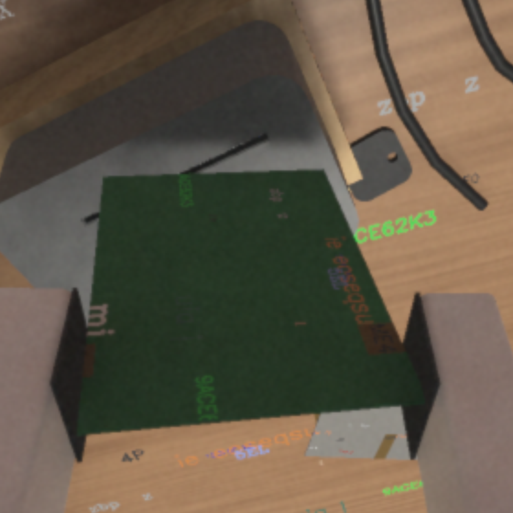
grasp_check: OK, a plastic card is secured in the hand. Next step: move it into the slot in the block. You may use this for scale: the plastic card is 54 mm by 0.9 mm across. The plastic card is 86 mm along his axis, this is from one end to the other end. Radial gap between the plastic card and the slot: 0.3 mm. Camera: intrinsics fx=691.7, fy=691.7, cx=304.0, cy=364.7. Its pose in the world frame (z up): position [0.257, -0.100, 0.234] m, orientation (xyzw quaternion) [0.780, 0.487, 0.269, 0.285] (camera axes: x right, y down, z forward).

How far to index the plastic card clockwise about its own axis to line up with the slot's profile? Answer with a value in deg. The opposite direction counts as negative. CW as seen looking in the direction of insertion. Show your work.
Across its tip, its midline runs from [109, 177] to [318, 170]
Matched to the slot, that would run from [125, 219] to [310, 127]
So it's rolled about 26° clockwise
Answer: -26
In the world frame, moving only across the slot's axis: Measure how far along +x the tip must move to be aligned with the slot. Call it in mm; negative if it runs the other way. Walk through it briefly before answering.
Move right ≈ -11.0 mm, along [0.44, 0.90, 0.00]
Move to the far side ≈ 8.1 mm, along [0.90, -0.44, 0.00]
x: -11.0 × 0.44 + 8.1 × 0.9 = 2.4 mm
Answer: +2.4
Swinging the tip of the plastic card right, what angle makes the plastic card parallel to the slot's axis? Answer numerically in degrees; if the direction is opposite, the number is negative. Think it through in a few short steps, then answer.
Tip at [216, 174]
50 mm back along its center line: [236, 287]
If it were straight, that would be at [229, 305]
The difference has a component of 7.1 px right
At about 5.17 px/mm, that's 7.1 / 5.17 = 1.4 mm
Its back end leans asin(1.4 / 50) = 2° that way, so its tip points left
Answer: +2
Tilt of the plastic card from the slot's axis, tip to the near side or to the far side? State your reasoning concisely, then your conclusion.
Tip at [216, 174]
50 mm back along its center line: [236, 287]
If it were straight, that would be at [229, 305]
The difference has a component of 17.1 px to the near side
At about 3.99 px/mm, that's 17.1 / 3.99 = 4.3 mm
Its back end leans asin(4.3 / 50) = 5° that way, so its tip points to the far side
Answer: Far side
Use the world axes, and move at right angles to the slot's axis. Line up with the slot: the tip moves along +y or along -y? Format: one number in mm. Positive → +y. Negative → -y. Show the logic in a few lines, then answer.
Move right ≈ -11.0 mm, along [0.44, 0.90, 0.00]
Move to the far side ≈ 8.1 mm, along [0.90, -0.44, 0.00]
y: -11.0 × 0.9 + 8.1 × -0.44 = -13.5 mm
Answer: -13.5
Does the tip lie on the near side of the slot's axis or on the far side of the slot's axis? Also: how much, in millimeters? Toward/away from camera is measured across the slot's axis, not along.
Near side, 8.1 mm
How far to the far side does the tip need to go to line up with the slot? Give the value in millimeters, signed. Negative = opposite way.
+8.1
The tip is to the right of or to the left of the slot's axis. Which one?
Right
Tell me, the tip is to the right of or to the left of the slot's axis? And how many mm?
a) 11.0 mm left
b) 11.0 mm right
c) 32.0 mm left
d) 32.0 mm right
b
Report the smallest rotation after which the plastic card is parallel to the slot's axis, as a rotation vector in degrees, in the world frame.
[4, 4, 0]
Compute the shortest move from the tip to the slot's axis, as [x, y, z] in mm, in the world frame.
[2.4, -13.4, 0.0]
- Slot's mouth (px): [172, 180]
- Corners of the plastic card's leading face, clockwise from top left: [108, 175], [318, 168], [318, 172], [109, 179]
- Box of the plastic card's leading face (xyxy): [108, 168, 318, 179]
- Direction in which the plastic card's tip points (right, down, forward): [-0.17, -0.64, 0.75]
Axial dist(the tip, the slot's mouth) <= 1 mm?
No
